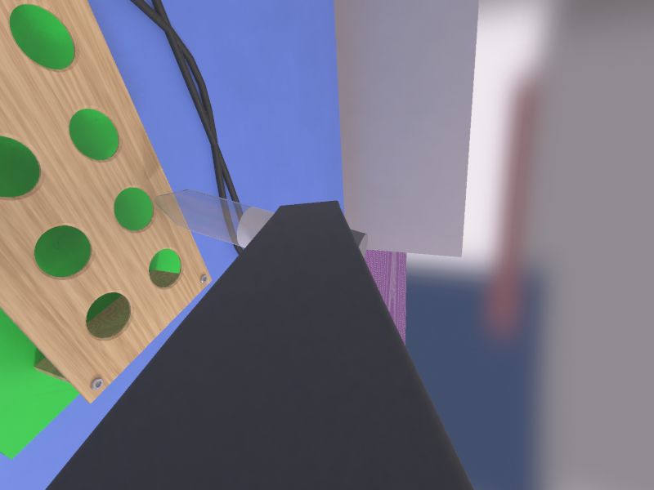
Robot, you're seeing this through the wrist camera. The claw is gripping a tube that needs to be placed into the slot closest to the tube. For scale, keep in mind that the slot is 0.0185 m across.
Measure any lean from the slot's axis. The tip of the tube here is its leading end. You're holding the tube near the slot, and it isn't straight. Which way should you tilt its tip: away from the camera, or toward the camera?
away
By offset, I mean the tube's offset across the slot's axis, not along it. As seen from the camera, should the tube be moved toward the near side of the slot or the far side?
near
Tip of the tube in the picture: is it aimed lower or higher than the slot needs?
higher
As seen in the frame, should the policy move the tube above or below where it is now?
Below
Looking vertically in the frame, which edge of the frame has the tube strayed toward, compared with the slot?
The top edge
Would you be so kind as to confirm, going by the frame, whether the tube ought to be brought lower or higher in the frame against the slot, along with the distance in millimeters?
Lower, 4 mm
